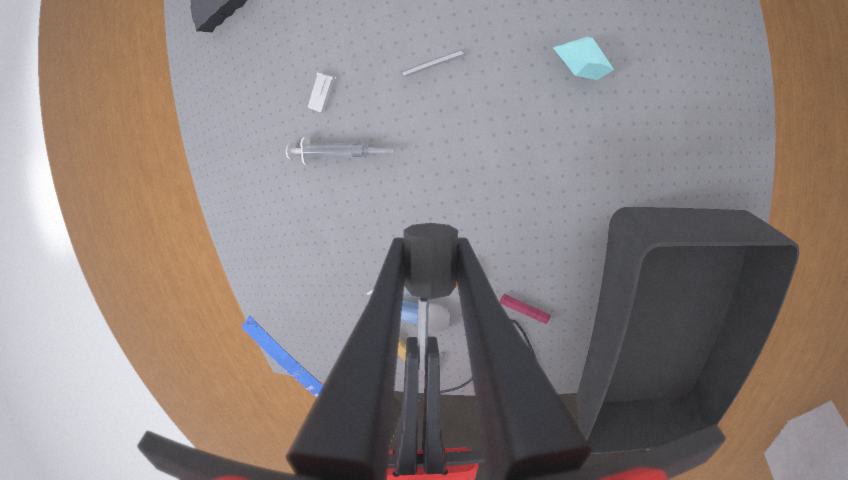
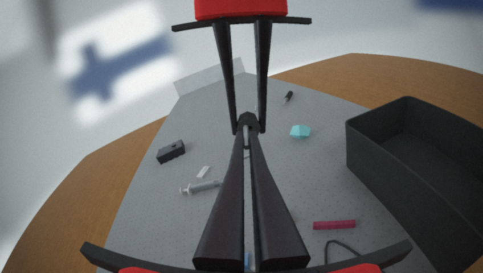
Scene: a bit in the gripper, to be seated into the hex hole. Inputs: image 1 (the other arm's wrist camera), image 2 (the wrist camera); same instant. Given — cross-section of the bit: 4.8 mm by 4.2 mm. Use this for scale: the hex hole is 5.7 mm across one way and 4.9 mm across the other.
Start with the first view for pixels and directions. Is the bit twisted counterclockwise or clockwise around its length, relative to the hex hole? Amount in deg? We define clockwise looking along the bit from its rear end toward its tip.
Can't tell exactly from this view: somewhere between 13° clockwise and 32° counterclockwise. A closer look or another angle would help.

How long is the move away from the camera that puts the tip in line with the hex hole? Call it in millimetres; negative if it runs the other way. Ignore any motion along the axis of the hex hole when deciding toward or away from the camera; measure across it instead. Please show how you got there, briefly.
The first view: tip at (423, 299), hex hole at (432, 288)
The second view: tip at (245, 127), hex hole at (250, 128)
Let g be the gap along the axis, d the offset away from the first view's camera, and s the offset to the right in the first view
s ≈ -4.1 mm
In the first view it looks 4.9 mm out along the axis: 0.89 g - 0.45 d - 0.01 s = 4.9
In the second view it looks -1.9 mm out along the axis: 0.31 g + 0.94 d + 0.1 s = -1.9
Solving: g = 4.0 mm, d = -2.9 mm
So: 2.9

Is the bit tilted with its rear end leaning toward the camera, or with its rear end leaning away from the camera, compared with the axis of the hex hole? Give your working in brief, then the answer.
Tip at (423, 299)
30 mm back along its center line: (422, 349)
If it were straight, that would be at (423, 351)
The difference has a component of 1.7 px away from the camera
At about 1.2 px/mm, that's 1.7 / 1.2 = 1.4 mm
Its rear end leans asin(1.4 / 30) = 3° that way, so its tip points toward the camera
So: Away

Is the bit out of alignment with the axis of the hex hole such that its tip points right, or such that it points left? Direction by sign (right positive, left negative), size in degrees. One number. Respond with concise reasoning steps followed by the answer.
Tip at (423, 299)
30 mm back along its center line: (422, 349)
If it were straight, that would be at (423, 351)
The difference has a component of 1.3 px left
At about 2.01 px/mm, that's 1.3 / 2.01 = 0.6 mm
Its rear end leans asin(0.6 / 30) = 1° that way, so its tip points right
So: 1

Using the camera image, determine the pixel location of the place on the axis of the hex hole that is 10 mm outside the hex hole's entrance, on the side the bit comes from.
(432, 307)

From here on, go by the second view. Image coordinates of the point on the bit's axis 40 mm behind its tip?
(246, 145)

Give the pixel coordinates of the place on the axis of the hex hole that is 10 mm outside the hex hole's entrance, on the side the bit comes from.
(250, 131)

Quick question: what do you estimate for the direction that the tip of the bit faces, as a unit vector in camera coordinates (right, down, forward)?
[0.01, -0.40, 0.92]

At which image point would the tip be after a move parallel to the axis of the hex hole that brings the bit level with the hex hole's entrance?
(245, 125)

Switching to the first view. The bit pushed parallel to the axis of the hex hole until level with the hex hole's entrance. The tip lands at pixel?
(423, 291)

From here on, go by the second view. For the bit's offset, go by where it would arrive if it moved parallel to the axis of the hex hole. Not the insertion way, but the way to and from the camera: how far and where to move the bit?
3.2 mm farther from the camera
